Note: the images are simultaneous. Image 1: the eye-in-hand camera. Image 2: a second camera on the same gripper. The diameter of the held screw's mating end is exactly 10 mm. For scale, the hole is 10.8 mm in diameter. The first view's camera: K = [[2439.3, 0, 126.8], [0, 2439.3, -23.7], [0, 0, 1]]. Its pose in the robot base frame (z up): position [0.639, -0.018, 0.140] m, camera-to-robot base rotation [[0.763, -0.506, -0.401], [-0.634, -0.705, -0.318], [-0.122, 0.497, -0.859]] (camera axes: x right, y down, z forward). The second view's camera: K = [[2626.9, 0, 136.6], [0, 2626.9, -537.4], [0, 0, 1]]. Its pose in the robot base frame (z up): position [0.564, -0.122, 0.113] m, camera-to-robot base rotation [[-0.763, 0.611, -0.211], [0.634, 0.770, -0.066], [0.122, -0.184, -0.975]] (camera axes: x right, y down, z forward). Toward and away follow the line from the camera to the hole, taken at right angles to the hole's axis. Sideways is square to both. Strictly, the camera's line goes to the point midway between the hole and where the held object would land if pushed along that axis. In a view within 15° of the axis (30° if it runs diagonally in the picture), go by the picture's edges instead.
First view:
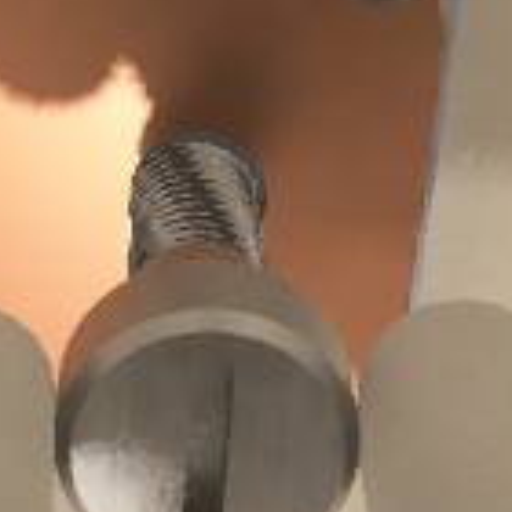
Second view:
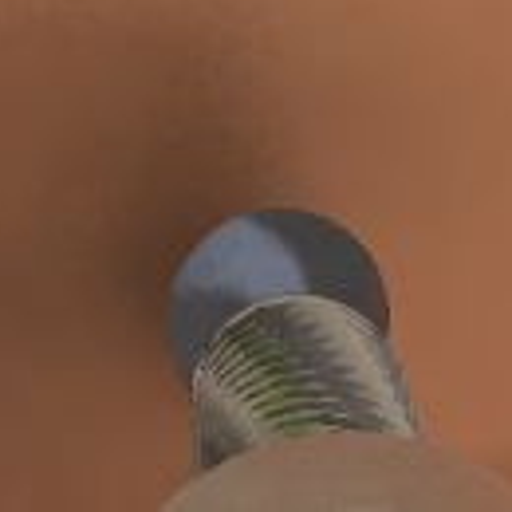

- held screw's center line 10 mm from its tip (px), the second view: x=312, y=480
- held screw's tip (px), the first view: x=192, y=198
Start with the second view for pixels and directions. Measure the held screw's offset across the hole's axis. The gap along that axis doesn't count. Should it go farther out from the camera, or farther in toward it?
Farther in toward the camera, 1.8 mm.
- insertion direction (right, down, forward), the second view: [-0.11, 0.00, 0.99]
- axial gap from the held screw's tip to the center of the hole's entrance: 0.48 cm
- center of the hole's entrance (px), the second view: x=278, y=321
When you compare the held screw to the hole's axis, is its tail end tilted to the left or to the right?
left
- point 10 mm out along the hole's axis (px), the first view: x=187, y=250
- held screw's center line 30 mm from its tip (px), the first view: x=204, y=392
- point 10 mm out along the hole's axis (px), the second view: x=315, y=394
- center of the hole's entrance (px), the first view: x=198, y=195
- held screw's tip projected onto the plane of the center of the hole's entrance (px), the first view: x=197, y=172
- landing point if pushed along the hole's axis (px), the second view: x=280, y=361
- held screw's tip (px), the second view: x=297, y=396
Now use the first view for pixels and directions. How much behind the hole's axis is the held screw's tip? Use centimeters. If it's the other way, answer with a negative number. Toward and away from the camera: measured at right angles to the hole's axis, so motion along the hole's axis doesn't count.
-0.19
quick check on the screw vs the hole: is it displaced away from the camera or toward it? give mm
toward the camera, 1.9 mm
